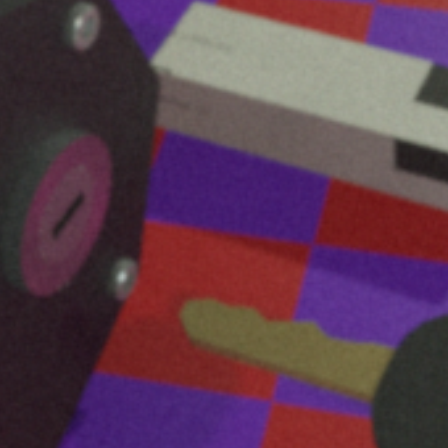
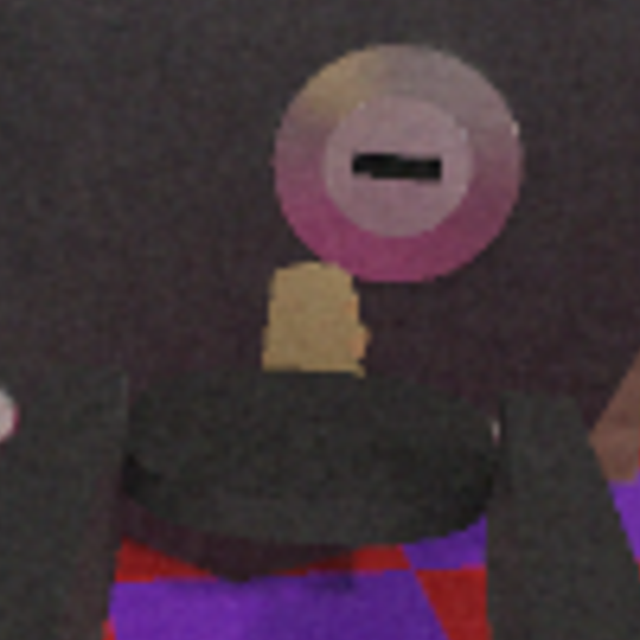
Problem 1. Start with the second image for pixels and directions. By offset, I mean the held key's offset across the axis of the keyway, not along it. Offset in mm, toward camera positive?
-2.4 mm

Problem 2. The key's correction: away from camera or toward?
Toward the camera.

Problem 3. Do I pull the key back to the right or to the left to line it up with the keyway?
right

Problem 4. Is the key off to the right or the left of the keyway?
It's off to the left.

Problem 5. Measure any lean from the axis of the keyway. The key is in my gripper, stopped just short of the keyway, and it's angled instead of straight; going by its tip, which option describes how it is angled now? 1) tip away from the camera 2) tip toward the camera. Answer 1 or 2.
1
